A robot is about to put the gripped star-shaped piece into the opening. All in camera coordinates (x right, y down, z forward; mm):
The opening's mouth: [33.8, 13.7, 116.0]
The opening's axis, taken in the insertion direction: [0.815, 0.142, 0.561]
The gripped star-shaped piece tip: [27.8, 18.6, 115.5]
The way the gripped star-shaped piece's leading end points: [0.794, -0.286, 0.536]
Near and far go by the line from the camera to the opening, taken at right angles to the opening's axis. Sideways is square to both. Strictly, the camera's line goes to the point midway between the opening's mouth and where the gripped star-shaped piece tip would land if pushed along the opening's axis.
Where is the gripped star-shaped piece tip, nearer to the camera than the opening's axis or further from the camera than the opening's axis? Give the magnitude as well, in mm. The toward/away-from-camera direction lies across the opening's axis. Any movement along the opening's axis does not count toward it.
3.3 mm further

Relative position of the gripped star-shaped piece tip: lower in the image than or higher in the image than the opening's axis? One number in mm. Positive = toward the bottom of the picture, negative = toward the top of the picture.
+5.5

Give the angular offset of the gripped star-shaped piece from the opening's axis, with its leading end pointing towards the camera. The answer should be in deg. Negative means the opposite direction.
+2

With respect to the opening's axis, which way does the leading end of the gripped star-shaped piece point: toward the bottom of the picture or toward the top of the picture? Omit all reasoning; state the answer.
up
